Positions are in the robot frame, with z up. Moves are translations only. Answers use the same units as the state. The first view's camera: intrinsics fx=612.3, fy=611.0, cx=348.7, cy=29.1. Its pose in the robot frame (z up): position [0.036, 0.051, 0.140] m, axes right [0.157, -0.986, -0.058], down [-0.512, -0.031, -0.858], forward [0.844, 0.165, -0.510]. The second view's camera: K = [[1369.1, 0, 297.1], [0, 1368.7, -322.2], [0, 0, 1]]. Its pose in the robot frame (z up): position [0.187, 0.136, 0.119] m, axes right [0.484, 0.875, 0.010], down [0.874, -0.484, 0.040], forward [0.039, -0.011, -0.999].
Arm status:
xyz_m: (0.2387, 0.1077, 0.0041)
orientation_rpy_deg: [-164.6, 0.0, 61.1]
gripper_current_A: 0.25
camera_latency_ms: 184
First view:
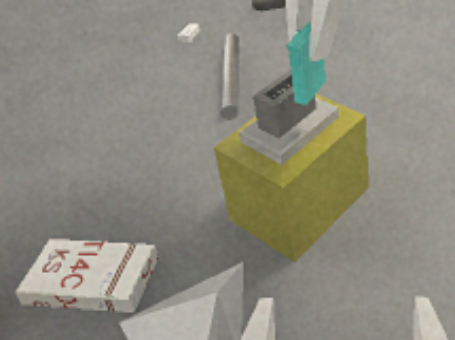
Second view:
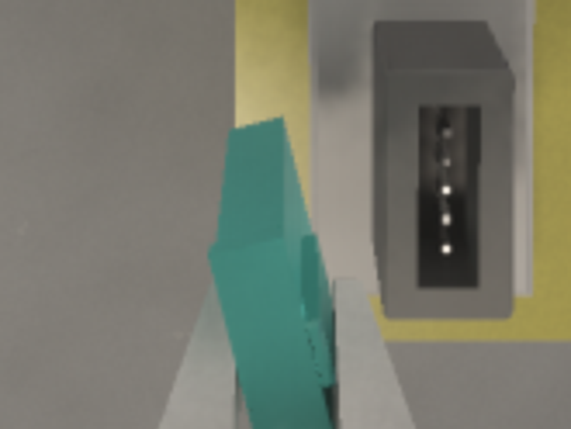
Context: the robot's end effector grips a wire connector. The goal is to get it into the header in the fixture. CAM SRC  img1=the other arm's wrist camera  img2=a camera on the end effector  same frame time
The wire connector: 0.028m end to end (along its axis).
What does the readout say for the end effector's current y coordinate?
0.1077 m
